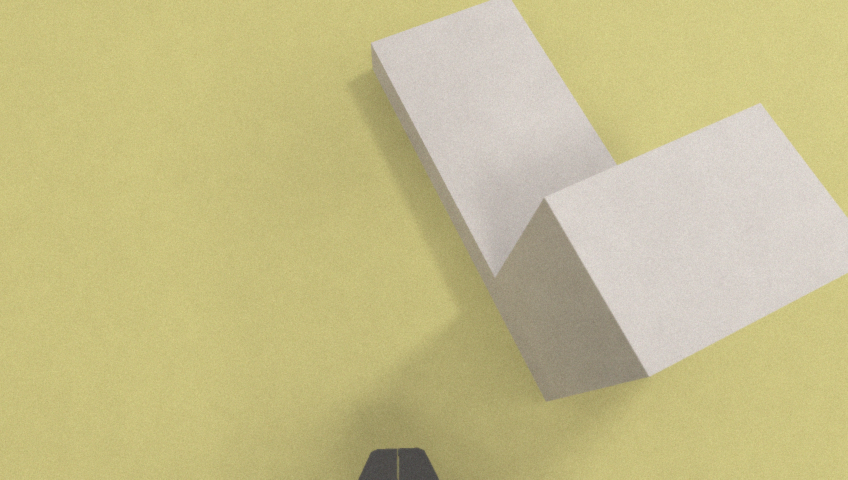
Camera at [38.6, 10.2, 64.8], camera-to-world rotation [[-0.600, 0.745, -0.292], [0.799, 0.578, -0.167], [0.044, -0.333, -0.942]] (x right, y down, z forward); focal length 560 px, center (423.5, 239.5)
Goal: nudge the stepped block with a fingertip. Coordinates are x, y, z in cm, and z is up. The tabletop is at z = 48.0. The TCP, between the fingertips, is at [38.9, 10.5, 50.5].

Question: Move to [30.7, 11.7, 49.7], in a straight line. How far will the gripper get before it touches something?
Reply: About 4.2 cm

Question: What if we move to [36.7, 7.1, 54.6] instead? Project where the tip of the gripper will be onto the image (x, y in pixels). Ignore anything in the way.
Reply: [330, 251]

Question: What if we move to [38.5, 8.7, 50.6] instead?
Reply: [351, 396]

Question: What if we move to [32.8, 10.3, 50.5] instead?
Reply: [528, 258]
